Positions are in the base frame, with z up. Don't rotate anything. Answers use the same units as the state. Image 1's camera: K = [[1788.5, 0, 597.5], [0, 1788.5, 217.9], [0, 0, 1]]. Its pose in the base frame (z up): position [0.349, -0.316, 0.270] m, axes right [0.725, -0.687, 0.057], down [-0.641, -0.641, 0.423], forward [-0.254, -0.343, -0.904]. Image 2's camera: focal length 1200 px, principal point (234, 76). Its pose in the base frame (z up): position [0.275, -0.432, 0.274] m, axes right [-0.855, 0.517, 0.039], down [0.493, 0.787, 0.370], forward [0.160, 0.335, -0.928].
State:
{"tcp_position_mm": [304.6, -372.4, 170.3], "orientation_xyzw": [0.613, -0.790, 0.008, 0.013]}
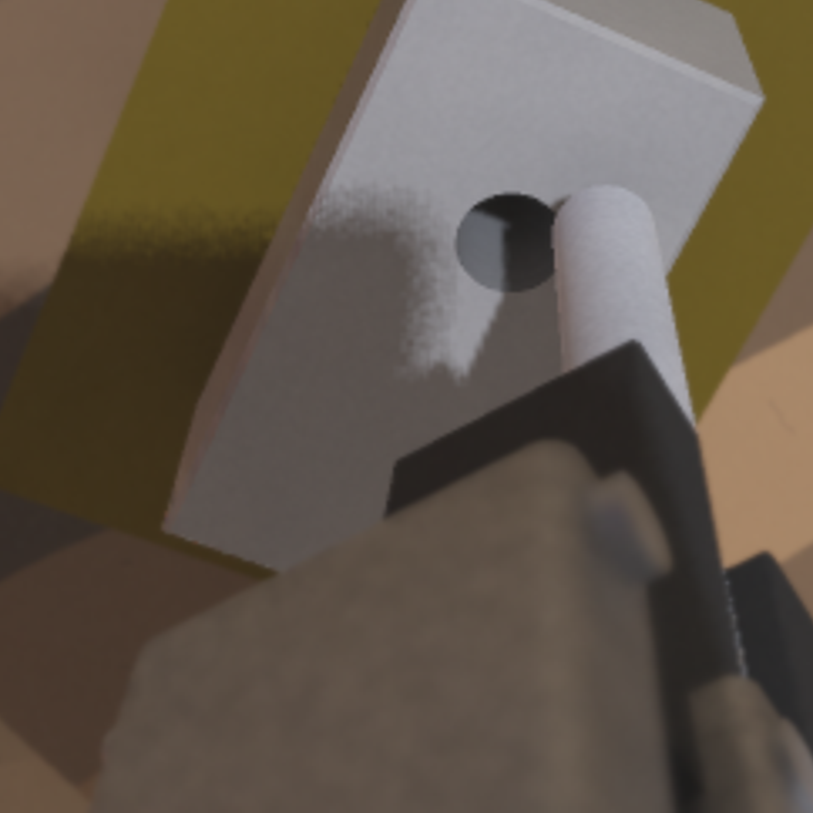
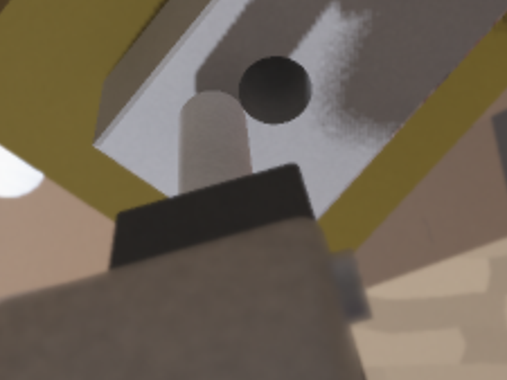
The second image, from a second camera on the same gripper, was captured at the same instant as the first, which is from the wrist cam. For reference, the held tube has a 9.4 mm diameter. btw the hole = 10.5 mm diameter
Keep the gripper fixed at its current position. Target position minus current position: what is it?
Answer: [0.0, 0.0, 0.0]
